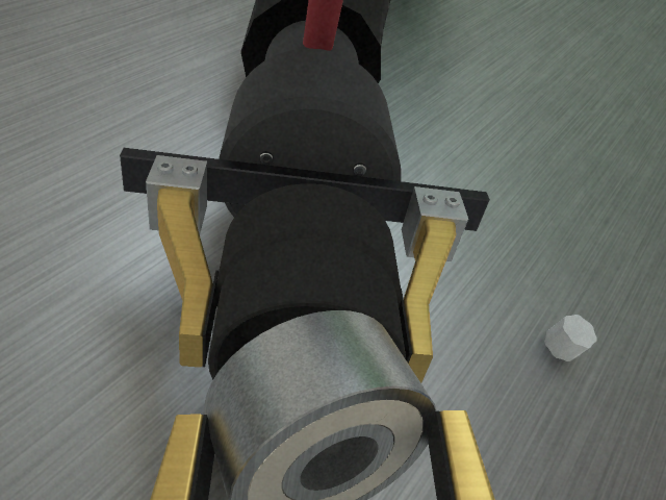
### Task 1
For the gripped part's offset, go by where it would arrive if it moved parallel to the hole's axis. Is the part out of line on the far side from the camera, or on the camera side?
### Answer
On the camera side, 8.4 mm.
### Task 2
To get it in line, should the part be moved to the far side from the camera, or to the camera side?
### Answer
To the far side from the camera, 8.4 mm.
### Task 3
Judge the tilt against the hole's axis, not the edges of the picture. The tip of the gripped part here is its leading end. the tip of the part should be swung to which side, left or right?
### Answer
right
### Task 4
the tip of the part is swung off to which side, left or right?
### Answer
left
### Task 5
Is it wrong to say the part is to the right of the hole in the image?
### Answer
Yes
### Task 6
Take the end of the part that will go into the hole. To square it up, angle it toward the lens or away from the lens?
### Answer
Toward the lens
